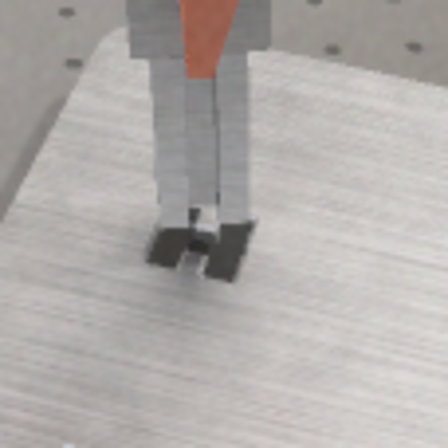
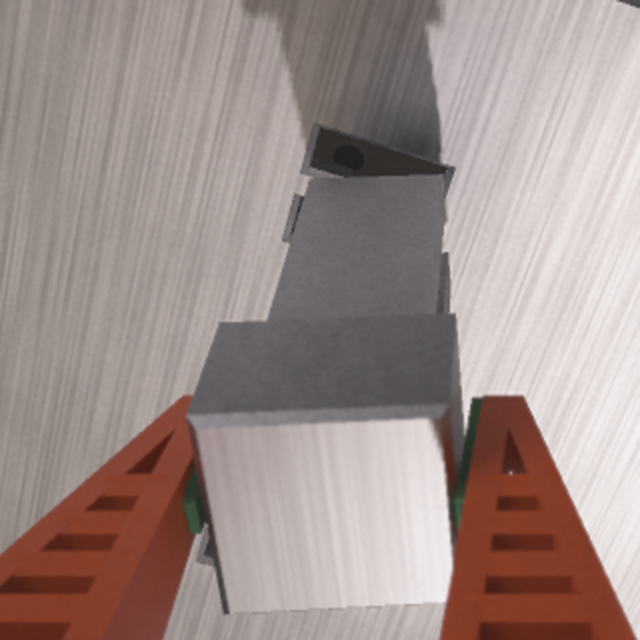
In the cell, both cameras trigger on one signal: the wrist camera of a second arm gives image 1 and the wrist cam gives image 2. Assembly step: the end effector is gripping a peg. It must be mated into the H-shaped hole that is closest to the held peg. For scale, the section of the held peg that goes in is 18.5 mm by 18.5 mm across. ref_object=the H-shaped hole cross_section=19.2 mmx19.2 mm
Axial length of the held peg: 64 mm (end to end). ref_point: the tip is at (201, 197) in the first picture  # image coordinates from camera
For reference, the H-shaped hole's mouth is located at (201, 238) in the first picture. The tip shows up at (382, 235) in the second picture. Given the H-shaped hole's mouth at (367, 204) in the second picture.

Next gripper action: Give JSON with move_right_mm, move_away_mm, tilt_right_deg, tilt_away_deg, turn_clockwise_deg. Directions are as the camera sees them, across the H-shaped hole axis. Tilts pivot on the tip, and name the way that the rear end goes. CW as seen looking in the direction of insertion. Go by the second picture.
{"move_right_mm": -3.3, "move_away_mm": 1.3, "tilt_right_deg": -3, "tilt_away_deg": 5, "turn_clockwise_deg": 20}
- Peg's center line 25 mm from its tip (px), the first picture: (197, 102)
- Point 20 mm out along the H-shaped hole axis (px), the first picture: (205, 170)
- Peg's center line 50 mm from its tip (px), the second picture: (345, 438)
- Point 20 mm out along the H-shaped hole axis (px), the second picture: (343, 277)
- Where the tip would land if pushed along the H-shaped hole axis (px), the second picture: (391, 204)
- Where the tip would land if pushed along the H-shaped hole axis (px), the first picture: (199, 226)
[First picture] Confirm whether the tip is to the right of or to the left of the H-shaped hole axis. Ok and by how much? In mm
Left, 0.5 mm
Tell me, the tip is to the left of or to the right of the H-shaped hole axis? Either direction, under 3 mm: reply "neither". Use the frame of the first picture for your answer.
neither
